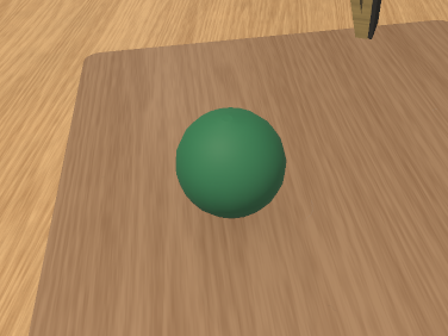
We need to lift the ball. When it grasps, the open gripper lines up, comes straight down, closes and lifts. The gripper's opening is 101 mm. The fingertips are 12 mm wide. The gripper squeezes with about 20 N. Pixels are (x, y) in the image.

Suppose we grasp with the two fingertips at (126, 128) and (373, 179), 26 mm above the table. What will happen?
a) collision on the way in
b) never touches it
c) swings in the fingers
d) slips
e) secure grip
e
